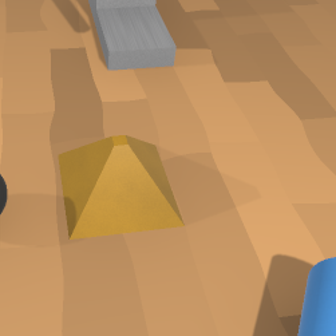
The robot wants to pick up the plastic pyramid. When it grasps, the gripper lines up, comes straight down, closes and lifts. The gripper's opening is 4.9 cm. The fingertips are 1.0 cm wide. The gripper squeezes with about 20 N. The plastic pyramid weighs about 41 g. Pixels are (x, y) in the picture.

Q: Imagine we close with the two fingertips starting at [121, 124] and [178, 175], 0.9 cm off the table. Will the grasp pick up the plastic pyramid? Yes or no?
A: No
